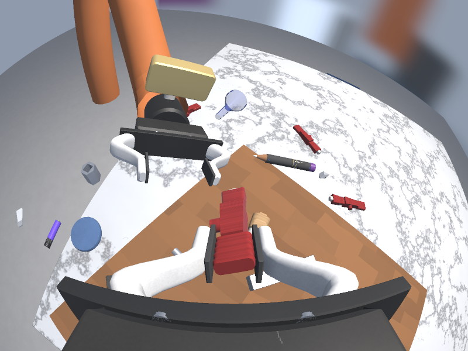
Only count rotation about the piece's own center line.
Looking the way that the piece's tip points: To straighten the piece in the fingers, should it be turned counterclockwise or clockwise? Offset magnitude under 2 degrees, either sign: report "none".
clockwise

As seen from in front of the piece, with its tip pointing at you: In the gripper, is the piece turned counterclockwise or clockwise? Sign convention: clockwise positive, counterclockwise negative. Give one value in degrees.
13.4
